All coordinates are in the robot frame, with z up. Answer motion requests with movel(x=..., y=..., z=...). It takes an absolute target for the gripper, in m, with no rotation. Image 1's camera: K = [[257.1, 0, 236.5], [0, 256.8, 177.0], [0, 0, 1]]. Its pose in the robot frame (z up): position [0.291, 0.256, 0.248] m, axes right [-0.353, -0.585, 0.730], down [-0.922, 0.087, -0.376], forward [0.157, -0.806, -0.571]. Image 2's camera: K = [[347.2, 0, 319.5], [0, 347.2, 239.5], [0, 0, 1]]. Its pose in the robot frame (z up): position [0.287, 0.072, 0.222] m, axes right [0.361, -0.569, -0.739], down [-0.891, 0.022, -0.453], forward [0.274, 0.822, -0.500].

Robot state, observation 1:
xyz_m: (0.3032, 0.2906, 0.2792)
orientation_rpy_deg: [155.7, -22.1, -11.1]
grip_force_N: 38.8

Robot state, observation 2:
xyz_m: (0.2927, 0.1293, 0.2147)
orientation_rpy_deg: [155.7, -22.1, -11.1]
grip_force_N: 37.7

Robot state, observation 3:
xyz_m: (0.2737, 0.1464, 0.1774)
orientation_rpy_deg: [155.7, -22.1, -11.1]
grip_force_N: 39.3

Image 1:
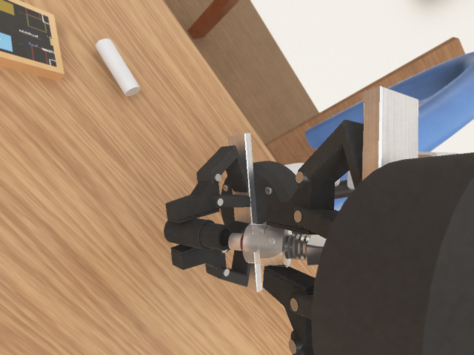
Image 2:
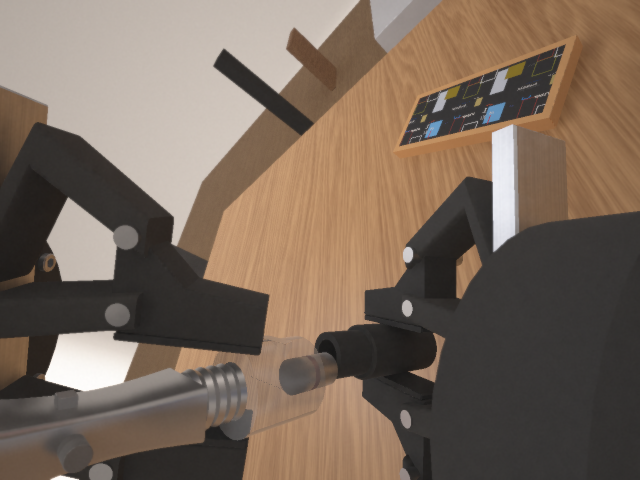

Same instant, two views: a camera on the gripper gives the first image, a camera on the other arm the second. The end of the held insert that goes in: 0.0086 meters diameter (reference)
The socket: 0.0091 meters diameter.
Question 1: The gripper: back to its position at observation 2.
movel(x=0.2927, y=0.1293, z=0.2147)

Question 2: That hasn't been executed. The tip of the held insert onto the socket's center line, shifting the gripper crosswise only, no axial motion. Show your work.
Now at (0.2737, 0.1464, 0.1774)
Move by (0.0024, 0.0030, 0.0009)
x: 0.2737 + 0.0024 = 0.2761
y: 0.1464 + 0.0030 = 0.1494
z: 0.1774 + 0.0009 = 0.1783
Final answer: movel(x=0.2761, y=0.1494, z=0.1783)
